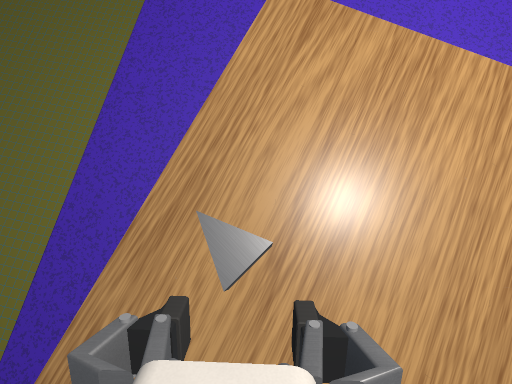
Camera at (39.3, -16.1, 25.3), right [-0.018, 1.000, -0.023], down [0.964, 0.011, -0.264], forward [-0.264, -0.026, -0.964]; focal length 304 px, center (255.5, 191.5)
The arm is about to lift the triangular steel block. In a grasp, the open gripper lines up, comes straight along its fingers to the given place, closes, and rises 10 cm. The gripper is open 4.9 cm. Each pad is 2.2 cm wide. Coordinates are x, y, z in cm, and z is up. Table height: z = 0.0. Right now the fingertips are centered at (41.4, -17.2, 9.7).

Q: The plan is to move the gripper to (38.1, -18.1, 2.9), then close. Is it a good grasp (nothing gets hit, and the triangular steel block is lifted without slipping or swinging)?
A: No

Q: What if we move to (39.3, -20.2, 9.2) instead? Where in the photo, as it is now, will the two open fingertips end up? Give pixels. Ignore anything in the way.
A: (136, 272) and (231, 275)

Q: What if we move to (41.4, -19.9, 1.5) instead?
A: (179, 302) and (245, 305)
